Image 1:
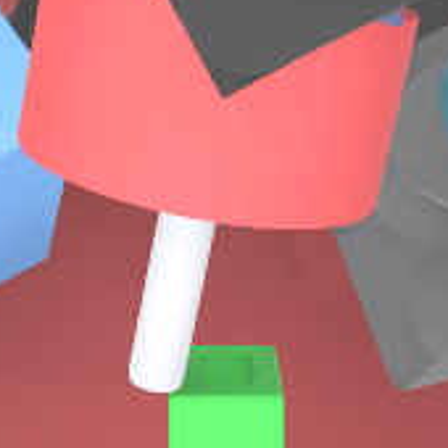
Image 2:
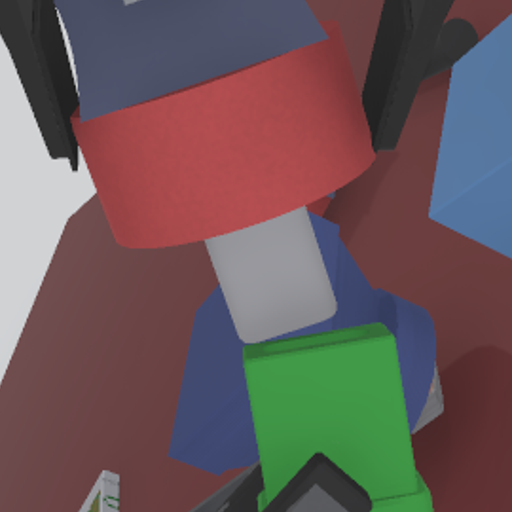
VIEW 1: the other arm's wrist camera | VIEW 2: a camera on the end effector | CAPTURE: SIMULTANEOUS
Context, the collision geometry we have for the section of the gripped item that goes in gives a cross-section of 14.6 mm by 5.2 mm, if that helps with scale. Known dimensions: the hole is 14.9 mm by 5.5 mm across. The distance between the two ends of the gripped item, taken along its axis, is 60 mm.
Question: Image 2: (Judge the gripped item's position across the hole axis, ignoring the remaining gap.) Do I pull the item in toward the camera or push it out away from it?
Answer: Pull it in toward the camera, 6.4 mm.
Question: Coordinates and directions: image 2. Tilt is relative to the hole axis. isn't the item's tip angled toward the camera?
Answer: no
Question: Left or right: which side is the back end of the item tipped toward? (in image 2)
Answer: Left
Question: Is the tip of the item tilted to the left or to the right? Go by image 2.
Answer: The tip is tilted to the right.
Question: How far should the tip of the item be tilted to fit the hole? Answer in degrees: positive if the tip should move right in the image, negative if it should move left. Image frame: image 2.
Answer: -8°
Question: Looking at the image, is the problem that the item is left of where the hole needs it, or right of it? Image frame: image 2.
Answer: It's left of it.
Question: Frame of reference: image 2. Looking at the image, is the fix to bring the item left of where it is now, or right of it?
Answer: The fix is to bring it right.
